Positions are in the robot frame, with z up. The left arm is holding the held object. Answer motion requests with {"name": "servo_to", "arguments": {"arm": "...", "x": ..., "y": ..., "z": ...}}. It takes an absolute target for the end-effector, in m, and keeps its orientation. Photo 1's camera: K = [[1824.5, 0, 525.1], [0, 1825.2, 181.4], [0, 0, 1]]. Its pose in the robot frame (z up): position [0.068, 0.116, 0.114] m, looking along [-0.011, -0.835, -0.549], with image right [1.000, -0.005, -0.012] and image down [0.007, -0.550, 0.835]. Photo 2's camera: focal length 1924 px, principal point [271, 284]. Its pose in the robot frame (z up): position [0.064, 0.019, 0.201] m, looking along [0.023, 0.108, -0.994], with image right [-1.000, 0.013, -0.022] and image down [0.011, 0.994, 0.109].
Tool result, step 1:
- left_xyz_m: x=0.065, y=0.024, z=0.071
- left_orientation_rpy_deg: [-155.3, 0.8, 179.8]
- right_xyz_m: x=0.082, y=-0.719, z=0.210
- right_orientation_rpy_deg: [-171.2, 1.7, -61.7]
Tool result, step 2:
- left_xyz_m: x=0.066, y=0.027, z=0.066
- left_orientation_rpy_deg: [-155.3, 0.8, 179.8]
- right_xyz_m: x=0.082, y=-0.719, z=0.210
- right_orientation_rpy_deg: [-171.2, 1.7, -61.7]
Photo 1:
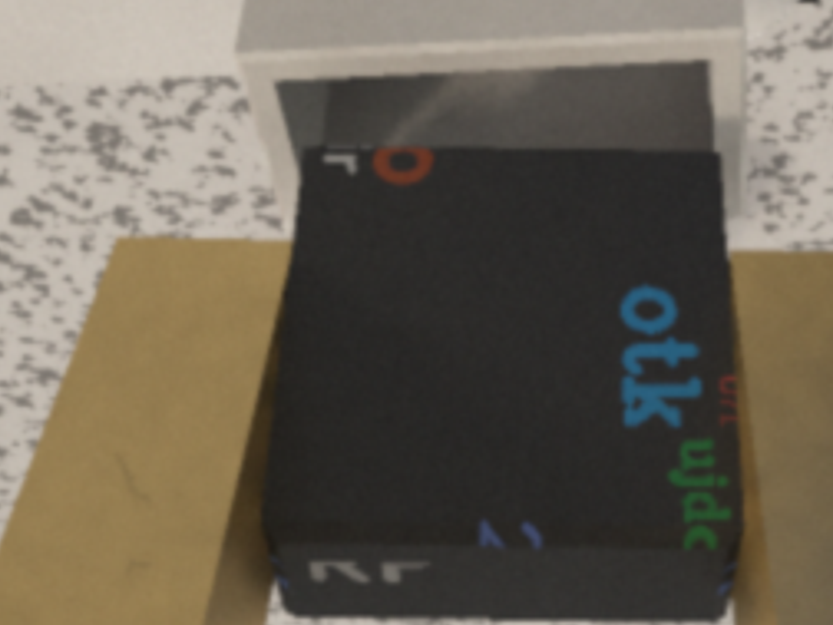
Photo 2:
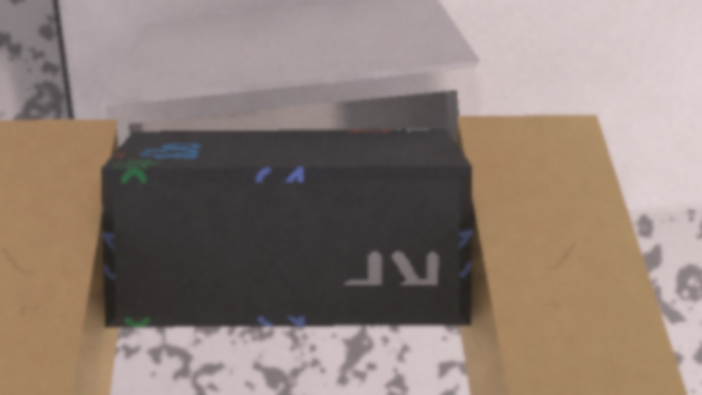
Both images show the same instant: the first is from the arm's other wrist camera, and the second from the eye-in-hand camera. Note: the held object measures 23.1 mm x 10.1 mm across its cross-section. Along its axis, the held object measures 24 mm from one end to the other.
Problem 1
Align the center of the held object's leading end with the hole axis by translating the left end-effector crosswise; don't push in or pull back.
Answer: {"name": "servo_to", "arguments": {"arm": "left", "x": 0.065, "y": 0.027, "z": 0.066}}
